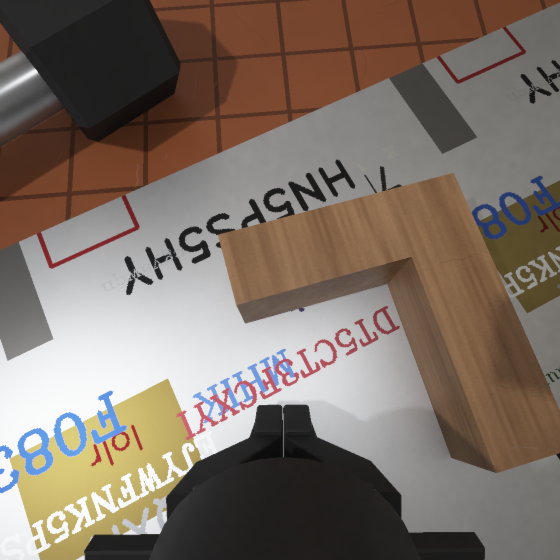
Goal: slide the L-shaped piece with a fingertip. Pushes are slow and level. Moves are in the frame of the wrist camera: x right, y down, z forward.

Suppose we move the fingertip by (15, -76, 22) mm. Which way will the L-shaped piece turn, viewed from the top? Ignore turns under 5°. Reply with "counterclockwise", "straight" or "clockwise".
clockwise

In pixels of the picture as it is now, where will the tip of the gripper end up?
(319, 235)

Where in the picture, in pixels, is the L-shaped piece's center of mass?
(395, 295)
